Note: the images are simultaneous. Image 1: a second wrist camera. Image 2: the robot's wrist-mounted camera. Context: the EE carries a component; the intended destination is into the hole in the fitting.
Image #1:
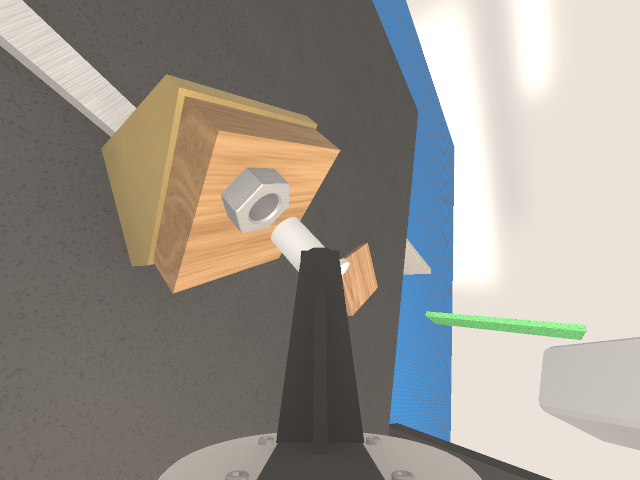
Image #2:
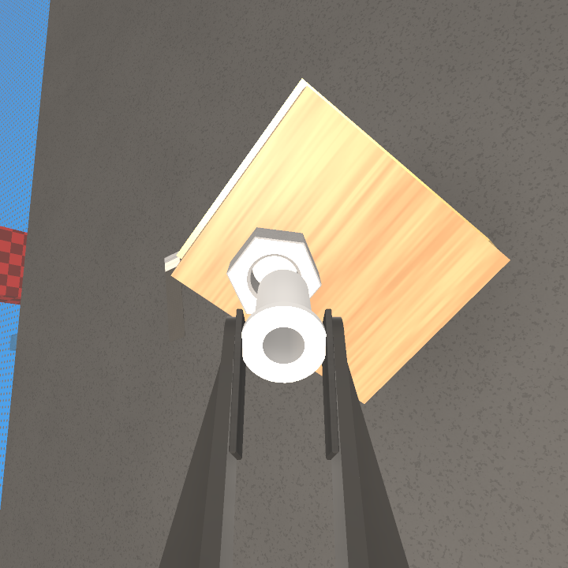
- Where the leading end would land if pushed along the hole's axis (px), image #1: (268, 211)
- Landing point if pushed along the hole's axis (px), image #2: (282, 277)
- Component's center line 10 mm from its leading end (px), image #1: (300, 247)
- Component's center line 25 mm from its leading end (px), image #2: (283, 340)
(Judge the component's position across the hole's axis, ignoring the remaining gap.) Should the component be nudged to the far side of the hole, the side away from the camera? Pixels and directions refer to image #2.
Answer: Yes
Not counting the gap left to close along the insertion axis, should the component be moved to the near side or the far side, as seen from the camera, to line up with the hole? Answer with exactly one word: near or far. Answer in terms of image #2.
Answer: far
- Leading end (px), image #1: (284, 229)
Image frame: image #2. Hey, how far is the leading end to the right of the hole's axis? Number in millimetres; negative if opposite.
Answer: 2
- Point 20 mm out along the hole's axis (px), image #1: (296, 243)
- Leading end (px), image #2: (283, 293)
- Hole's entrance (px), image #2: (274, 280)
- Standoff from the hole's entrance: 11 mm
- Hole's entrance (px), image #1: (265, 209)
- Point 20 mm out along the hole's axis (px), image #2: (273, 309)
